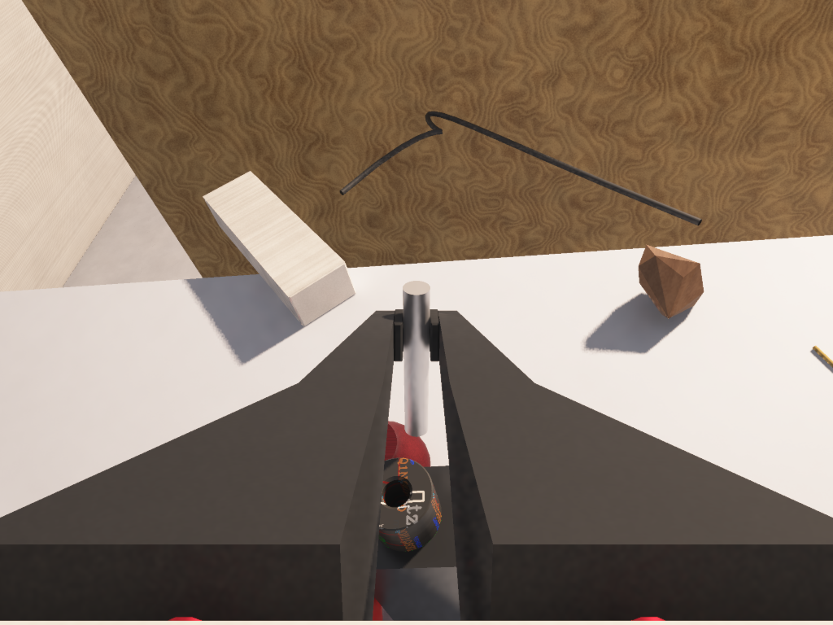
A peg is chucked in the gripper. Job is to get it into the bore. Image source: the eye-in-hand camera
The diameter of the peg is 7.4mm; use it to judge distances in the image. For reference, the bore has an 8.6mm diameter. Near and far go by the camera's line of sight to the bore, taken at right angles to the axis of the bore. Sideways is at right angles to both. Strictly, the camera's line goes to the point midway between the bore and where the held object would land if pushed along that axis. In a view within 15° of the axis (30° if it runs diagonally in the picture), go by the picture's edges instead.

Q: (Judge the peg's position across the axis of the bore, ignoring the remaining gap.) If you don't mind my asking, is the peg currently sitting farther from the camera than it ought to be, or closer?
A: farther
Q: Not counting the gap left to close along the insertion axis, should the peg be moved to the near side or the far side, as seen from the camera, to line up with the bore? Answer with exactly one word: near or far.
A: near
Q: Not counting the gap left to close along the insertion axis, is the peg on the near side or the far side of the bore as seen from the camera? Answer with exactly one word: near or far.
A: far
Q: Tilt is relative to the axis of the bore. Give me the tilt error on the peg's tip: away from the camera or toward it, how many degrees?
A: Toward the camera, 11.2°
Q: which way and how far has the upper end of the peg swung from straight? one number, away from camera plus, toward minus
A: +11.2°
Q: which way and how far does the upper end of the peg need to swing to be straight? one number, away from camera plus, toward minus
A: -11.2°
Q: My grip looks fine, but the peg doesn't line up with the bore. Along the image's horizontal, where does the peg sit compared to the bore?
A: To the right of it.
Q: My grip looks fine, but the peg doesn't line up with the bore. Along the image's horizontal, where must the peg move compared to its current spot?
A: To the left of it.
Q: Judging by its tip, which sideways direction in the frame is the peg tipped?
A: Left
